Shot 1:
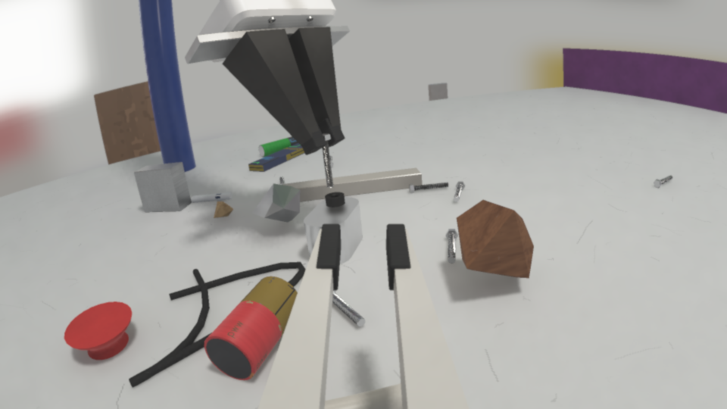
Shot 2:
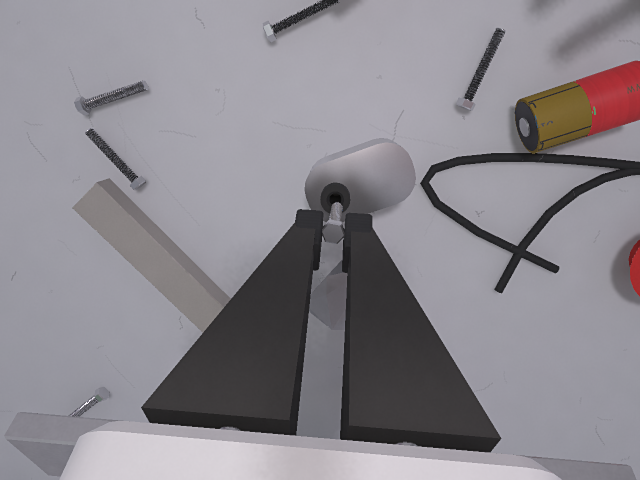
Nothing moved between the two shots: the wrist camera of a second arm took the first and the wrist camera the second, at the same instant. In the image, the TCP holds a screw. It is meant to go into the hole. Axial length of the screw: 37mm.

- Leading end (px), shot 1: (330, 186)
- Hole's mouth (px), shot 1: (334, 195)
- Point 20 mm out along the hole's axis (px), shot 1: (331, 167)
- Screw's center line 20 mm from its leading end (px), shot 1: (326, 158)
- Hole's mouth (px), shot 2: (335, 200)
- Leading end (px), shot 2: (337, 207)
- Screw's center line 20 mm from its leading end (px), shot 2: (335, 220)
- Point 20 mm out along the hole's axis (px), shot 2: (334, 210)
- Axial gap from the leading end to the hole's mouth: 6.2 mm
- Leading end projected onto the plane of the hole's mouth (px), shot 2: (337, 204)
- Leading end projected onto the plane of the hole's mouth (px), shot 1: (331, 195)
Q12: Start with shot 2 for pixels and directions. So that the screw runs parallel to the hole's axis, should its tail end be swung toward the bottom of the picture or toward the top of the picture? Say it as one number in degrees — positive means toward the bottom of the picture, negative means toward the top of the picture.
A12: -1
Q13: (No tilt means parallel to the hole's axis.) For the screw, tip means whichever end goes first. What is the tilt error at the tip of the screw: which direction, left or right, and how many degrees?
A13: Right, 2°
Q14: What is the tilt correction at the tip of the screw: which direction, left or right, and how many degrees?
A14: Left, 2°
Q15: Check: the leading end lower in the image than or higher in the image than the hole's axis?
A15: Lower
